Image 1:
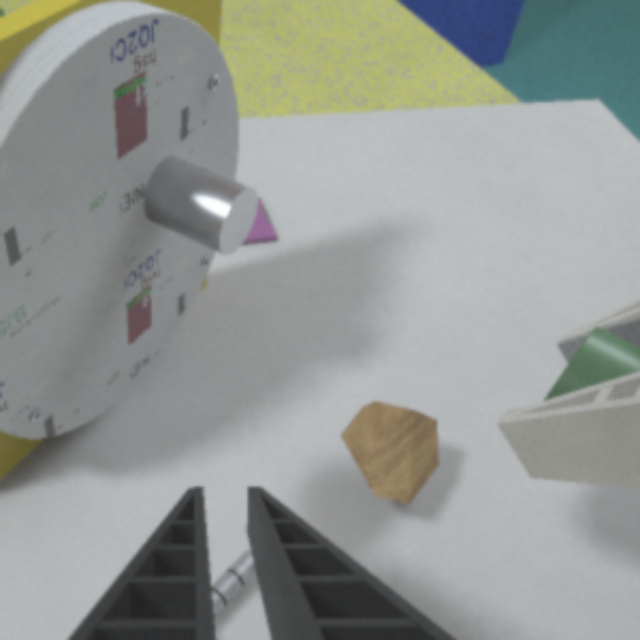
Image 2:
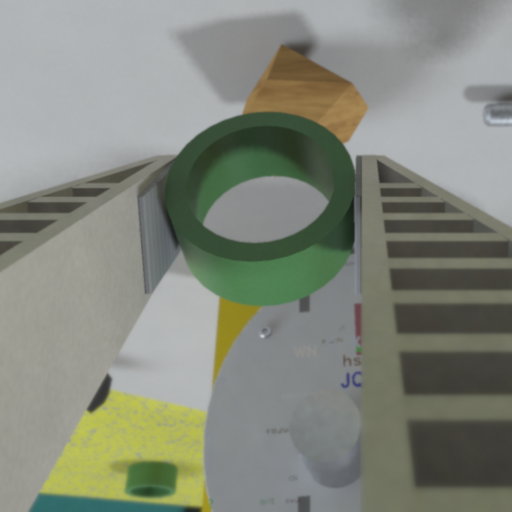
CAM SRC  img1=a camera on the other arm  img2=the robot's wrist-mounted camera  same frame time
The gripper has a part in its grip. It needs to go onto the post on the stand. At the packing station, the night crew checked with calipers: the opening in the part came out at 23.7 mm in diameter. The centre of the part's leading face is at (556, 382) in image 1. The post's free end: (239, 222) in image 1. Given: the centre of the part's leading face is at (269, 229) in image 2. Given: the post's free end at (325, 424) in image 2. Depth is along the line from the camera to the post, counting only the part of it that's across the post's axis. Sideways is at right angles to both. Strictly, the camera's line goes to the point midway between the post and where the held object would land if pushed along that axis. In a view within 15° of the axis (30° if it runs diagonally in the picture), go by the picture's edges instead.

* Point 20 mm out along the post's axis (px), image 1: (302, 249)
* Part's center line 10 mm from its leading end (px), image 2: (263, 194)
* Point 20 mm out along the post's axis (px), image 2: (314, 397)
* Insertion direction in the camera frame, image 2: [0.09, 0.61, 0.79]
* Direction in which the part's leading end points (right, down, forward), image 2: [0.00, 0.63, 0.78]
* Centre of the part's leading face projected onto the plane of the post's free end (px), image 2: (333, 410)
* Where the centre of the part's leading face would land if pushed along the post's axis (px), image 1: (233, 237)
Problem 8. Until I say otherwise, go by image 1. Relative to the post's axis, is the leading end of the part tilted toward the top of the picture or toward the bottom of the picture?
Up
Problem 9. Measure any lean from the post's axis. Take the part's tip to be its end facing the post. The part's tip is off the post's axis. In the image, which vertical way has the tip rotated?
Up
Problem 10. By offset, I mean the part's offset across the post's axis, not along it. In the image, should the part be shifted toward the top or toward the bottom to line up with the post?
Toward the top
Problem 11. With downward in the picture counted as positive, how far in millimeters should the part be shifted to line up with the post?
-4.3 mm
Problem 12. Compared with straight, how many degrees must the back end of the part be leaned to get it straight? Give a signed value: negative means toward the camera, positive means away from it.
+3°
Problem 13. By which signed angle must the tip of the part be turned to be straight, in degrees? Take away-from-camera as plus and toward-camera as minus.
-3°
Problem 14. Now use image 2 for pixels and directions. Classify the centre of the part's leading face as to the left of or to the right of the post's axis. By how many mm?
3.4 mm right
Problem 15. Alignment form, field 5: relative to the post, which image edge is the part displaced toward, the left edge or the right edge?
Right edge
